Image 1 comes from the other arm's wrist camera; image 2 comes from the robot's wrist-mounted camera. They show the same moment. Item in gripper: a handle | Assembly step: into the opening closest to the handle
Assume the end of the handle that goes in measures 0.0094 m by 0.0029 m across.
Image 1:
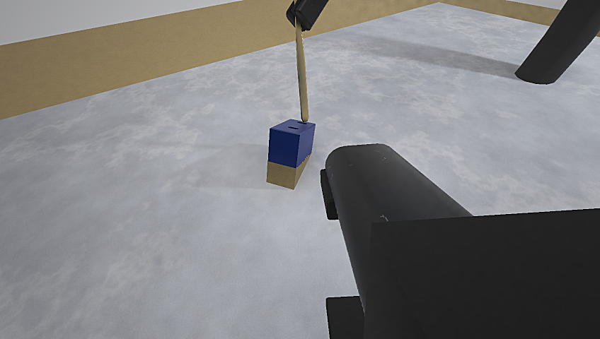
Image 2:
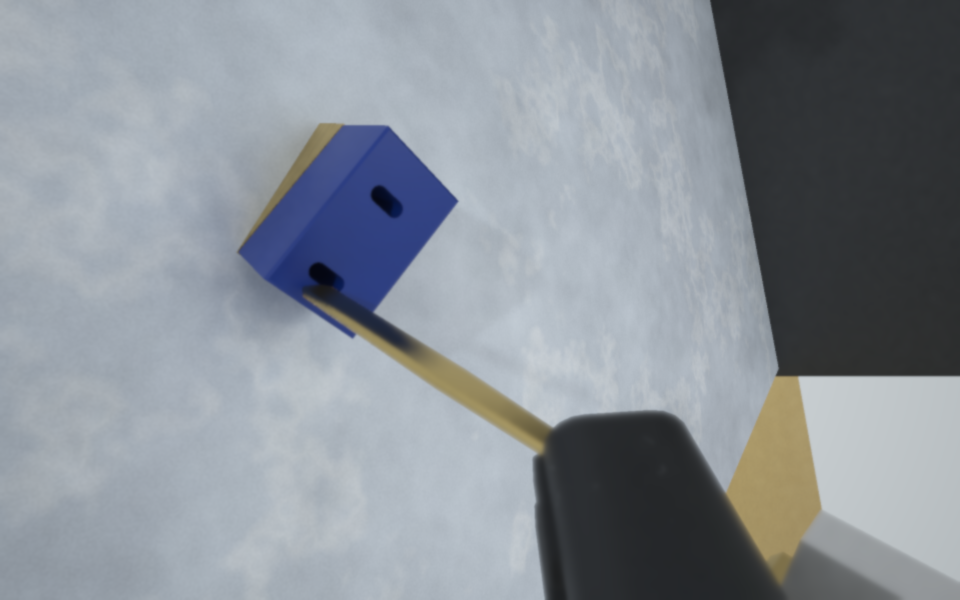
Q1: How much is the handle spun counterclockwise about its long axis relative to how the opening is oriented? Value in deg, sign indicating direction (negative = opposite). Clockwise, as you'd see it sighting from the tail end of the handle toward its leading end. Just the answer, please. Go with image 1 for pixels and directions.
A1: 37

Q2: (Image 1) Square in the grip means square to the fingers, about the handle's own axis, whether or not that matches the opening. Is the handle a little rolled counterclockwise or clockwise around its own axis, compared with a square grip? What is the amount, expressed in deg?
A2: Clockwise, 13°

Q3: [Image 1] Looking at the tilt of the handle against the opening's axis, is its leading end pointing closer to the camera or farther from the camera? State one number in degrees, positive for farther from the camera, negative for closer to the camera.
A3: 0

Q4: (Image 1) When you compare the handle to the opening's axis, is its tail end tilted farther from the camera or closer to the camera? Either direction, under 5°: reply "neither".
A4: neither

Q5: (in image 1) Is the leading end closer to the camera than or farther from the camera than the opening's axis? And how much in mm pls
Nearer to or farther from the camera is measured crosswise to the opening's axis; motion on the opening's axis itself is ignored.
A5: Farther, 3.9 mm

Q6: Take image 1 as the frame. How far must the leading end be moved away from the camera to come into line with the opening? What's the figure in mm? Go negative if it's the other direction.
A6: -3.9

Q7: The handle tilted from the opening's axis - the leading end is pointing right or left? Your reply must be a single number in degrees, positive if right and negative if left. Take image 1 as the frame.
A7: 11

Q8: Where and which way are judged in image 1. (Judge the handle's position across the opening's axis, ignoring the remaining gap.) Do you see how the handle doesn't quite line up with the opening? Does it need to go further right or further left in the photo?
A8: It needs to go further left.

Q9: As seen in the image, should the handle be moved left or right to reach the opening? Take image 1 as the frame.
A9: Left
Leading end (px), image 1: (305, 121)
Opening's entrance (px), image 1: (302, 123)
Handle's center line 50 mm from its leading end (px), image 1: (301, 76)
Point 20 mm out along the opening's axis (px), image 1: (304, 105)
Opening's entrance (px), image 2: (326, 278)
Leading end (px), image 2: (311, 287)
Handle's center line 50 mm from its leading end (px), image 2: (418, 357)
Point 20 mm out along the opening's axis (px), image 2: (351, 296)
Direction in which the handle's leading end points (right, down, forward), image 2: [-0.68, -0.33, 0.65]
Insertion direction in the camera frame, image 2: [-0.55, -0.27, 0.79]
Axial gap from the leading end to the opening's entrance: 1.1 mm
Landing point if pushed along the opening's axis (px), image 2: (310, 286)
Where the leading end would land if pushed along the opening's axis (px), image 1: (305, 122)

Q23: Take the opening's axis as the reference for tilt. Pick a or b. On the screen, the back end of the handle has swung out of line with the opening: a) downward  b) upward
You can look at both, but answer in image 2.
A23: a
